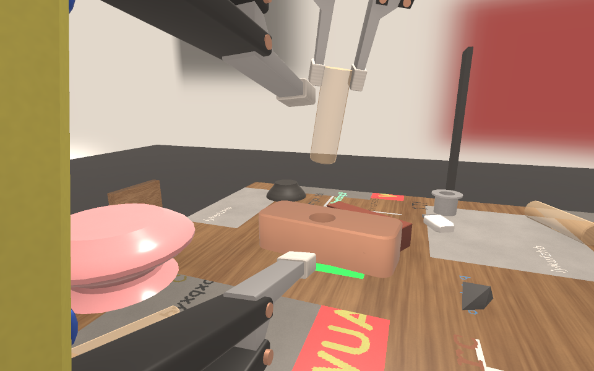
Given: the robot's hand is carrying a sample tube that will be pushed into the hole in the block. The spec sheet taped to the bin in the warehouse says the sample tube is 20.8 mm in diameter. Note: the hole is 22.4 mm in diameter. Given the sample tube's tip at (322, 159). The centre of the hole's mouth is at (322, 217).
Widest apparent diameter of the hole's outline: 27 px
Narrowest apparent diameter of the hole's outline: 10 px
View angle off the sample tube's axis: 71°
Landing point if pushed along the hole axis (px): (321, 217)
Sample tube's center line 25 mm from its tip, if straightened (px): (323, 128)

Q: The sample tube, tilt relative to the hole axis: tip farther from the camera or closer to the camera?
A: Farther

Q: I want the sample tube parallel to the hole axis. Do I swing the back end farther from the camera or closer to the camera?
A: Farther

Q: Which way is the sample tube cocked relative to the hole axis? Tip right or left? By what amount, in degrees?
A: 8° left

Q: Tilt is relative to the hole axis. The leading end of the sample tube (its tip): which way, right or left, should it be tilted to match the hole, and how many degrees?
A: Right, 8°

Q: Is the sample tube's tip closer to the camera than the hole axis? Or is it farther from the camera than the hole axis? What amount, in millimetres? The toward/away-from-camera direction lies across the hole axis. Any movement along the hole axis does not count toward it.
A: Unclear from this view: probably between 4.0 mm closer and 6.0 mm farther. A closer look or another angle would help.
